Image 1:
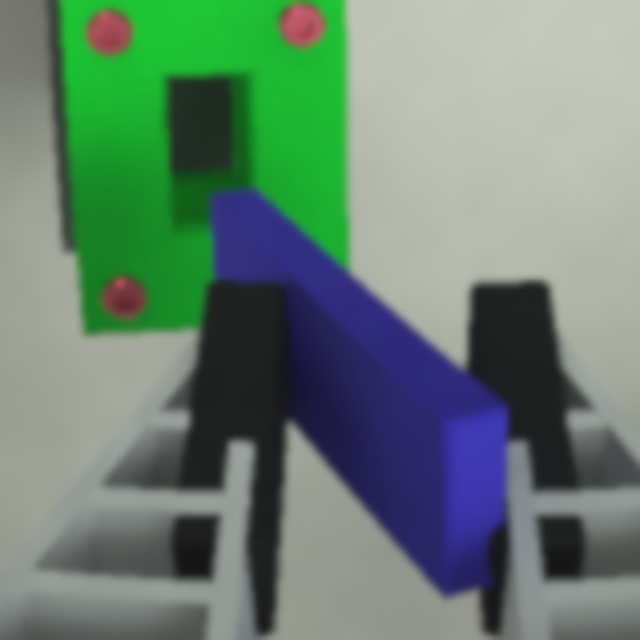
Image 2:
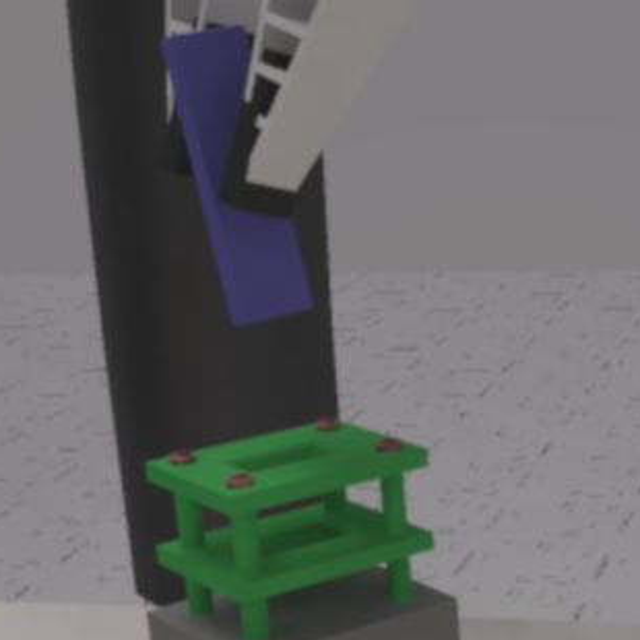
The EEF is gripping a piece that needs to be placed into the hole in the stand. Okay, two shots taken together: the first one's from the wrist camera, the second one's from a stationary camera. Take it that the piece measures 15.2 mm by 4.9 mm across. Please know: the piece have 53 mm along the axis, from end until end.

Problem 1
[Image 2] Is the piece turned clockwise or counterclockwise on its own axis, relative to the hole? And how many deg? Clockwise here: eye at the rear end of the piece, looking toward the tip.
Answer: 0°
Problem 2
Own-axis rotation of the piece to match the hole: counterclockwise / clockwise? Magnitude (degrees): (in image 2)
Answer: 0°
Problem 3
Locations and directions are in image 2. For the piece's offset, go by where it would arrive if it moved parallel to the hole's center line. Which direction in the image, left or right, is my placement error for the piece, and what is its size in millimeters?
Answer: Right, 0.8 mm
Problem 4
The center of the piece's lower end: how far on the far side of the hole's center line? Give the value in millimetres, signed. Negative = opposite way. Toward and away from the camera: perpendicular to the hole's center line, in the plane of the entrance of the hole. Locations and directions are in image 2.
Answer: 0.5
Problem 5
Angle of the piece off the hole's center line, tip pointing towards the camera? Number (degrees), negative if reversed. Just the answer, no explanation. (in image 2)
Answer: 9
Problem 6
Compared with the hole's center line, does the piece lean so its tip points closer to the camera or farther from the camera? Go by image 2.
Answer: closer
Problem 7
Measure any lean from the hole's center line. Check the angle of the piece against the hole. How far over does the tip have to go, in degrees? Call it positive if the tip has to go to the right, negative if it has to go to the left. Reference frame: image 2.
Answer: -9°
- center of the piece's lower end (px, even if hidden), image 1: (235, 259)
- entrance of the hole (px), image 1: (210, 157)
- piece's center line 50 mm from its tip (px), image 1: (461, 492)
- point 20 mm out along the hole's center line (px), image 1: (227, 223)
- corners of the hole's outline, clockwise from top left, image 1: (166, 79), (248, 76), (253, 231), (173, 236)
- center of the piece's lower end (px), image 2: (273, 317)
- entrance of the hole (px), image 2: (283, 456)
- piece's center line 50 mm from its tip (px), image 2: (205, 46)
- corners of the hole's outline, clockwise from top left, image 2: (226, 461), (313, 441), (339, 450), (251, 471)
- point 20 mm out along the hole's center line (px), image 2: (273, 355)
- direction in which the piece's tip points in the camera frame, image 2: [0.21, 0.94, 0.28]
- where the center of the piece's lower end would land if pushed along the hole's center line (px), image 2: (287, 455)
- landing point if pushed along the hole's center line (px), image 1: (210, 165)
